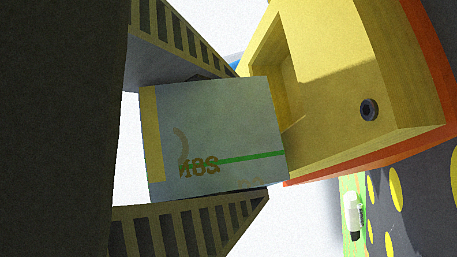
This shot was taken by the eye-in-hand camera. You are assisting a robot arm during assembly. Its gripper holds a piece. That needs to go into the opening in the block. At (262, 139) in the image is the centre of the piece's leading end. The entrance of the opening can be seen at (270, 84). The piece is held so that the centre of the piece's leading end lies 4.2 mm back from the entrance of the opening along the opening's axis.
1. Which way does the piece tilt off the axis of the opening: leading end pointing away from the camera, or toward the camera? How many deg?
toward, 1 degree
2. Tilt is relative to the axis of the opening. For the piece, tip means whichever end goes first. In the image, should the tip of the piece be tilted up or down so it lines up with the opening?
down
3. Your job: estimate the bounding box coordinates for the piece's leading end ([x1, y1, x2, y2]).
[242, 75, 291, 189]
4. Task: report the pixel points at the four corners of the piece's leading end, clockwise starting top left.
(267, 75), (291, 179), (258, 189), (242, 111)
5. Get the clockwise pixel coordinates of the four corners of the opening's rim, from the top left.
(278, 15), (303, 113), (263, 143), (248, 65)
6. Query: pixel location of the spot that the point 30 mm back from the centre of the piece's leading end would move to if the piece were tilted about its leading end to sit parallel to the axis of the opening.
(174, 147)
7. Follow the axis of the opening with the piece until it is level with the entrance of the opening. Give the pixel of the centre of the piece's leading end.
(273, 137)
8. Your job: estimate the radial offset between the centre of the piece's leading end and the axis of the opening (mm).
18.7 mm
